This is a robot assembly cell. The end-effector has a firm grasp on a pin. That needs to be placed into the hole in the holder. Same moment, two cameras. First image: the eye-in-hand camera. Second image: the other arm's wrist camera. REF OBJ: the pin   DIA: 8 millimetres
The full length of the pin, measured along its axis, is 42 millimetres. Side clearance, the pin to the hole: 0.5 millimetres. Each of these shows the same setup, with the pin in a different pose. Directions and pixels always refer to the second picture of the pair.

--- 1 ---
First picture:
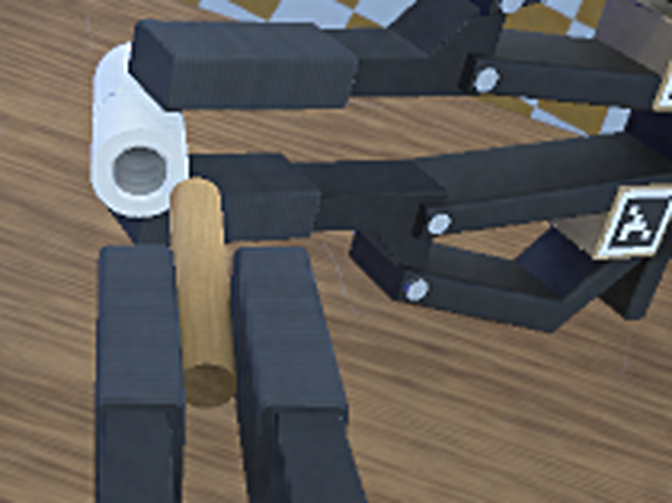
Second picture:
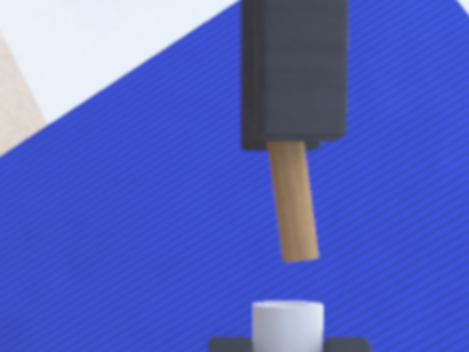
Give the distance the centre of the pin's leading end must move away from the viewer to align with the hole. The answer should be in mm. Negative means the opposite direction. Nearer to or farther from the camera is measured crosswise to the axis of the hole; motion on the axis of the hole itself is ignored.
7.9
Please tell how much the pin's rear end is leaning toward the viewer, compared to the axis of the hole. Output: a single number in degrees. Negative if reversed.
1
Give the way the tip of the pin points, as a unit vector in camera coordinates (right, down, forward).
[0.14, 0.99, 0.10]
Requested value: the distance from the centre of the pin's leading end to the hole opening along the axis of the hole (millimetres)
10.6 mm

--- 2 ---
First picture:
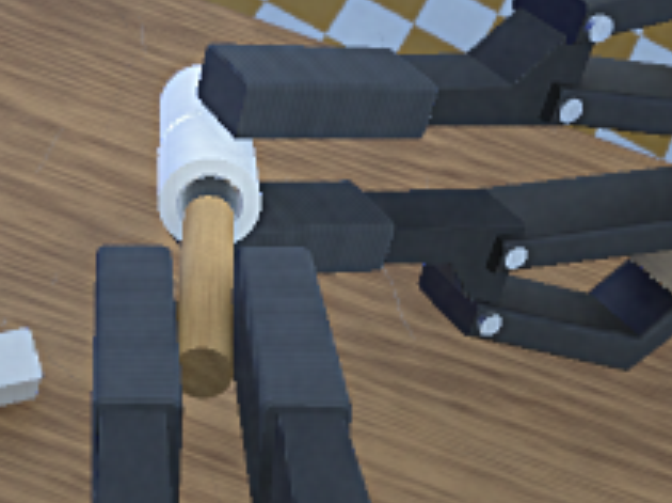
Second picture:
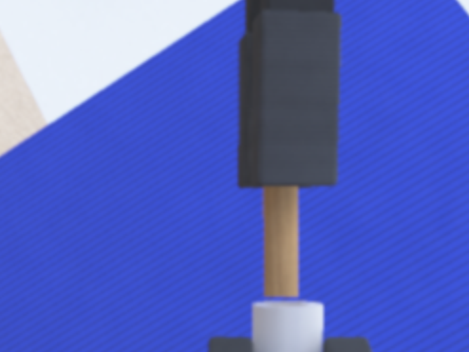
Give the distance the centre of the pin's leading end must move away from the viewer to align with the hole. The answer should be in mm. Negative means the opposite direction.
0.2
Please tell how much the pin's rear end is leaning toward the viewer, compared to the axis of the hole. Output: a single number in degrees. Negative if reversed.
-3
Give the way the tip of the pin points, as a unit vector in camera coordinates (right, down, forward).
[0.01, 1.00, 0.05]
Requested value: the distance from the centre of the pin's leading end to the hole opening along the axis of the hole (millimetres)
1.9 mm

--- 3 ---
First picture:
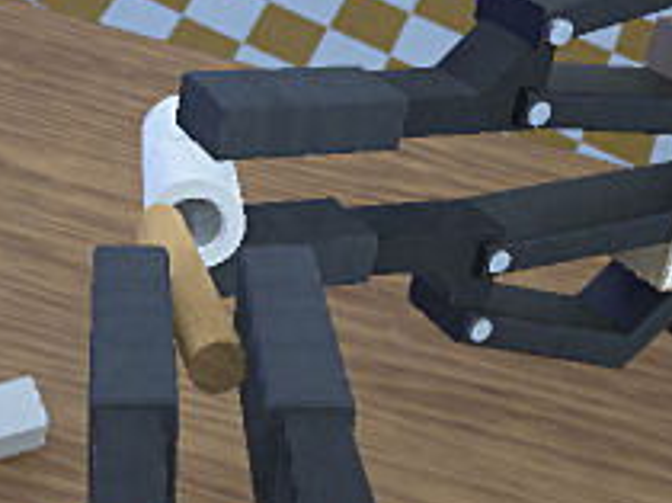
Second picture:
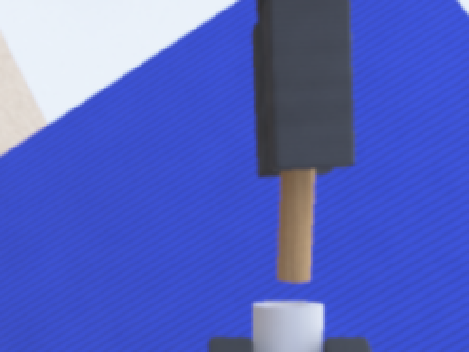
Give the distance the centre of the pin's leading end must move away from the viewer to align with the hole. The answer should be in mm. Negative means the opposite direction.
-6.4
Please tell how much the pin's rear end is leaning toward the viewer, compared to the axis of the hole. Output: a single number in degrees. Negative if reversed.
9
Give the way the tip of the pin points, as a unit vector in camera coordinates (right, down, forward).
[-0.01, 0.97, 0.25]
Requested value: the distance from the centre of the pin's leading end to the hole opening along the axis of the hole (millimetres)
5.6 mm

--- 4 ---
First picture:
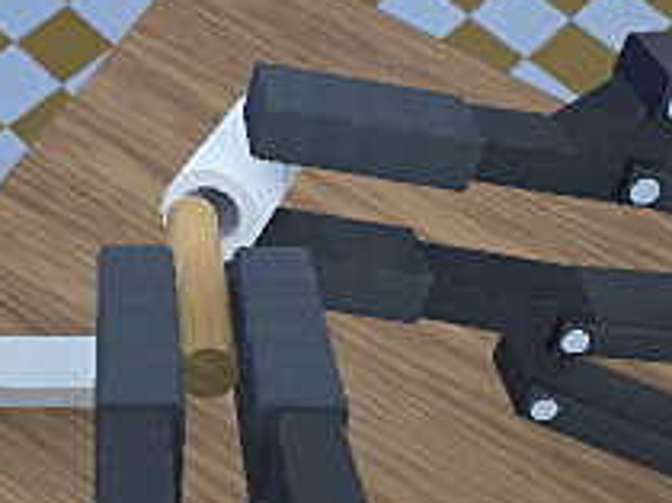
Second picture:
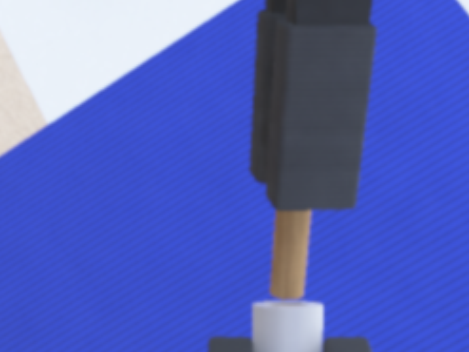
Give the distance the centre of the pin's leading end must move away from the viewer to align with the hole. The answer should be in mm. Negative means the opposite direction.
-2.3
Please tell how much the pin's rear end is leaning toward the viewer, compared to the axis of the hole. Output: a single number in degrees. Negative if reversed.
21
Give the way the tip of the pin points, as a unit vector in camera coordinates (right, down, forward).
[-0.02, 0.89, 0.45]
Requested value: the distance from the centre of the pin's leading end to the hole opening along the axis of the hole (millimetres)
2.6 mm

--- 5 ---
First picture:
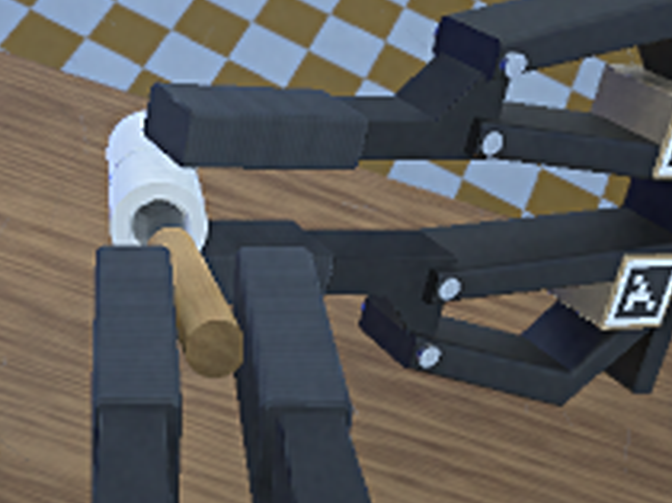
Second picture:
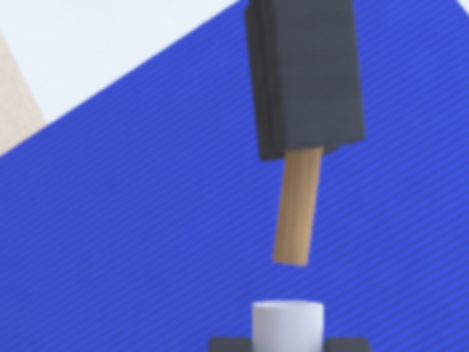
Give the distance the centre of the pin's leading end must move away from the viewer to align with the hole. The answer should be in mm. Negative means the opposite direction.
1.4
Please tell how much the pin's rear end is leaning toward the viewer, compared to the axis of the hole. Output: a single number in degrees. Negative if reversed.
3
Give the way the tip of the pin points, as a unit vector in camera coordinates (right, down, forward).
[-0.11, 0.98, 0.16]
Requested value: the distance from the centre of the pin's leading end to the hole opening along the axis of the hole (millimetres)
9.7 mm
